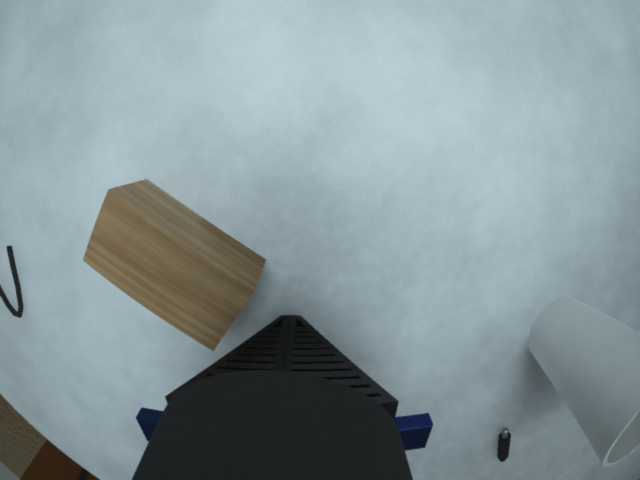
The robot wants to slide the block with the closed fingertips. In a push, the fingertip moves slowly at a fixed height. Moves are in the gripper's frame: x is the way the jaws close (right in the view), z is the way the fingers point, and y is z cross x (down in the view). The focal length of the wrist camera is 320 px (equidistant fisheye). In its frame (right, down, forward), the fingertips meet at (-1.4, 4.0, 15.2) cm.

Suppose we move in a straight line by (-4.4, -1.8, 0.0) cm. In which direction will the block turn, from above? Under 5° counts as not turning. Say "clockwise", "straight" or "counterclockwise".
clockwise

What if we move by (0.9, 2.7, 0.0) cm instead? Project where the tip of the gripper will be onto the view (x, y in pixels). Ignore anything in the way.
(309, 364)
